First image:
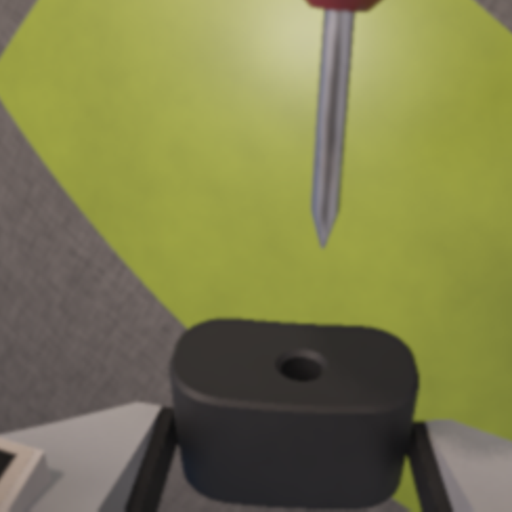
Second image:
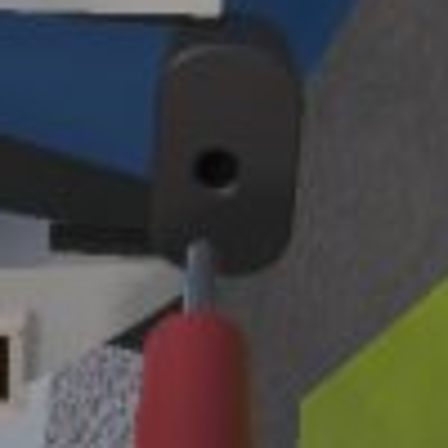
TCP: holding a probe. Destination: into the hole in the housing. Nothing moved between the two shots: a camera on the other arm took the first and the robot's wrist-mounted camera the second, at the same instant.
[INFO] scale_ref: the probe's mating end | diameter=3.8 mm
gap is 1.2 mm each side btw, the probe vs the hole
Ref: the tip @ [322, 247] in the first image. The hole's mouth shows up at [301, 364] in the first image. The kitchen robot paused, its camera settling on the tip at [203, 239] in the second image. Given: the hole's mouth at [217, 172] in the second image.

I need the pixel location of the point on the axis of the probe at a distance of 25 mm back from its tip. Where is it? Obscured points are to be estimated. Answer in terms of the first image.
[335, 58]
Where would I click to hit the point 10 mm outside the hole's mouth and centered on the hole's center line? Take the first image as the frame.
[304, 312]
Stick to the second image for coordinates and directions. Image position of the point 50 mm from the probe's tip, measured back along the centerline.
[194, 438]
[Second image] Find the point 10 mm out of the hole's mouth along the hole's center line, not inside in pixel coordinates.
[217, 195]
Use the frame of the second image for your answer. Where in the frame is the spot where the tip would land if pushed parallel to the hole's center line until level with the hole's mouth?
[204, 183]
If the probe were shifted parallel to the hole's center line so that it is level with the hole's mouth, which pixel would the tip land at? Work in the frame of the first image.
[314, 372]
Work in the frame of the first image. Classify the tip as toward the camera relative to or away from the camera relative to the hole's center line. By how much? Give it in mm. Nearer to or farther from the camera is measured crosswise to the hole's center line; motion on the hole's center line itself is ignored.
Toward, 1.7 mm
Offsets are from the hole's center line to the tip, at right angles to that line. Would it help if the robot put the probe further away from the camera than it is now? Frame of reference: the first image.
Yes
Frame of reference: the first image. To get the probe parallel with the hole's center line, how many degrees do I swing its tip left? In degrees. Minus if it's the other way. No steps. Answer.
0.1
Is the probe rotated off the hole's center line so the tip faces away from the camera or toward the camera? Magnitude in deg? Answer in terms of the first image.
Away, 0.6°
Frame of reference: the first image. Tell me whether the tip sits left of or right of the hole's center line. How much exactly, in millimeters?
Right, 2.0 mm
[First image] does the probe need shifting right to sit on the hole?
no
